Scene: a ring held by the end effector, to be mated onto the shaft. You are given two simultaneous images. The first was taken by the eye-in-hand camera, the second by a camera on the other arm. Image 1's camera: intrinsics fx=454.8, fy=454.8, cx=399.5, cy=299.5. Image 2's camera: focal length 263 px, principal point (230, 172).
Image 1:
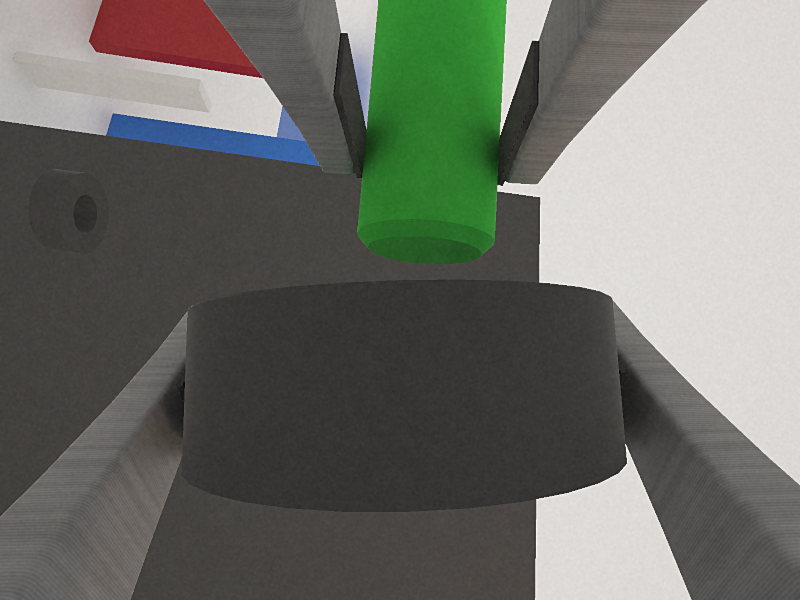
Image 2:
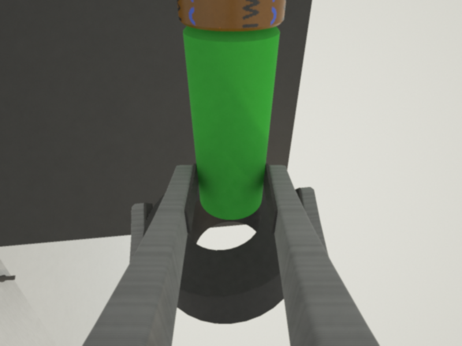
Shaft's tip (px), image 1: (424, 251)
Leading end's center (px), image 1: (400, 313)
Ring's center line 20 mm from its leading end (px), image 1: (403, 437)
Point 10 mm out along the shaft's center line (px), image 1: (420, 310)
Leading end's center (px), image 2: (222, 217)
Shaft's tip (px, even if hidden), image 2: (230, 199)
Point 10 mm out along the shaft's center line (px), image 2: (230, 217)
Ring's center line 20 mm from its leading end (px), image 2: (228, 246)
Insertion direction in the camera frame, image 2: [0.00, -0.77, -0.63]
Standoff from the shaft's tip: 0.011 m
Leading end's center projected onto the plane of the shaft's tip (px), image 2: (222, 198)
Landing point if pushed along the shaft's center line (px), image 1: (405, 251)
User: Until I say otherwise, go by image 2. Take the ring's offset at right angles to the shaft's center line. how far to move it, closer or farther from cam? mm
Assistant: closer, 1 mm
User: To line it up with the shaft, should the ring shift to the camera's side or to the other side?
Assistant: the camera's side
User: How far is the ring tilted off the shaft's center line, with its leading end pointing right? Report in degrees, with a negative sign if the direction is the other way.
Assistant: -6
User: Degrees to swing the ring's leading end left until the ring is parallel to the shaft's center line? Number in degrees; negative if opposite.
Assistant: -6
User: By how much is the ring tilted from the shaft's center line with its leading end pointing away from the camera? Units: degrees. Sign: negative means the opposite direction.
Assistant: 0
